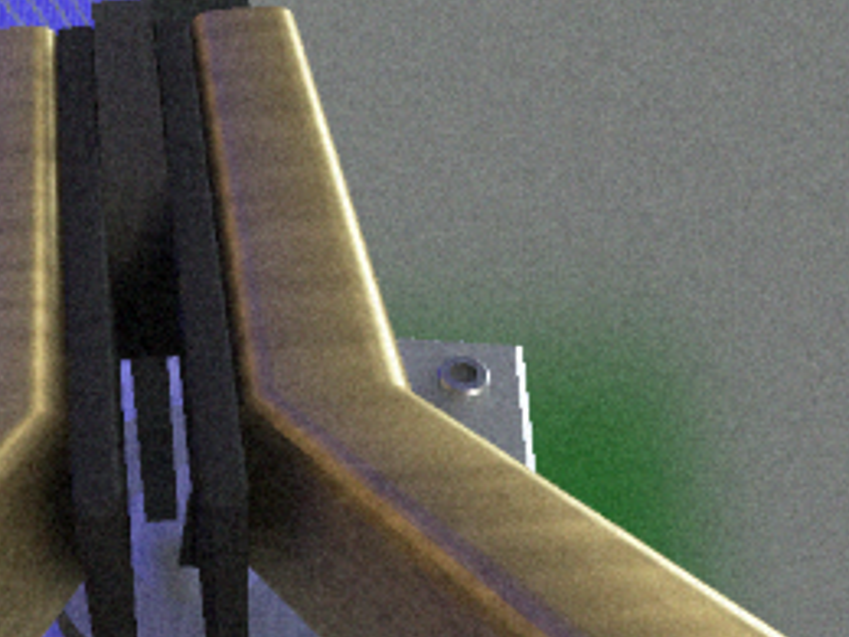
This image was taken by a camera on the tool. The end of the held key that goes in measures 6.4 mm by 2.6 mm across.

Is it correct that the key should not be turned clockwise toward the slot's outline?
No
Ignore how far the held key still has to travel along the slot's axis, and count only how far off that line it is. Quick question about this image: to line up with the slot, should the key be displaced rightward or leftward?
It should be displaced rightward.
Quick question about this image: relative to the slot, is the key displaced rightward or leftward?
It's displaced leftward.
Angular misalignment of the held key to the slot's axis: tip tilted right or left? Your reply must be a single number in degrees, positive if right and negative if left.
-0.9
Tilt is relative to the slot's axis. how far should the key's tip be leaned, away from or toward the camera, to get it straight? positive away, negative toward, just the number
-13.1°
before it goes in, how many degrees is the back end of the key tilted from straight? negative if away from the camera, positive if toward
+13.1°
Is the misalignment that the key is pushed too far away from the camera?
Yes
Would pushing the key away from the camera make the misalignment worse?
Yes
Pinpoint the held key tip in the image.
(161,509)
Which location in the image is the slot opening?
(200,529)
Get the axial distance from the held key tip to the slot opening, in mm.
1.9
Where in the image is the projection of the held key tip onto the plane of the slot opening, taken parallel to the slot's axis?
(162,526)
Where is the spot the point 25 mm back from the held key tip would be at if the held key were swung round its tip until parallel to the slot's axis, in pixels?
(136,267)
